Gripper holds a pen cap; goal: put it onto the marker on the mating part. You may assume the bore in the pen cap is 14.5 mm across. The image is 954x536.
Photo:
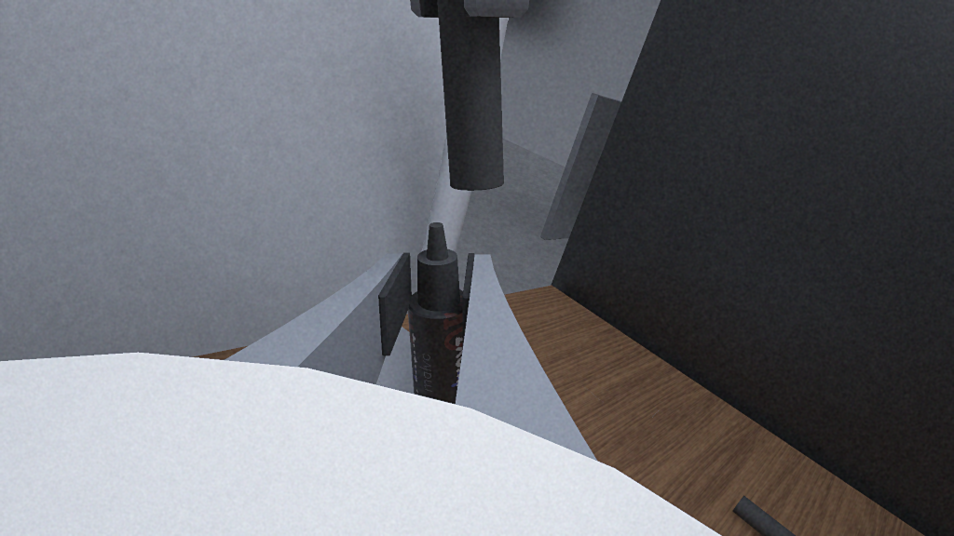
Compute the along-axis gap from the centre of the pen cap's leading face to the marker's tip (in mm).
9.0
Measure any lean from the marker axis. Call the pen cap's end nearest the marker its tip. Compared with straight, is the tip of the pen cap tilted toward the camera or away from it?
The tip is tilted 6° toward the camera.
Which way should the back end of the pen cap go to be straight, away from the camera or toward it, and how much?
Toward the camera, 6 degrees.
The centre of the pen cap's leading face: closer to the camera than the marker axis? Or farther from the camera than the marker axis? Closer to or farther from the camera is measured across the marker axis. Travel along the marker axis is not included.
farther
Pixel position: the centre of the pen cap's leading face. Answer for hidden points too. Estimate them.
(477, 185)
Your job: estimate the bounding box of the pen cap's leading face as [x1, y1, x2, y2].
[450, 180, 503, 190]
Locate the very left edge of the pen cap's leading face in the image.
(450, 186)
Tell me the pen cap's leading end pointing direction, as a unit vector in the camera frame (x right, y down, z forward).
[0.05, 0.93, 0.36]
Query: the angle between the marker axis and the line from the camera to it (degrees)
68
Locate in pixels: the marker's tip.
(436, 224)
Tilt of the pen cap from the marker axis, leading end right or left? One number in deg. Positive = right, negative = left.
3
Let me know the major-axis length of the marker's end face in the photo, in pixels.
14
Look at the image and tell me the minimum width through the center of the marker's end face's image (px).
5
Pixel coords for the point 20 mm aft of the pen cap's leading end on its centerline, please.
(473, 117)
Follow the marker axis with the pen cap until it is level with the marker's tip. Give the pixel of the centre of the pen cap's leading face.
(476, 212)
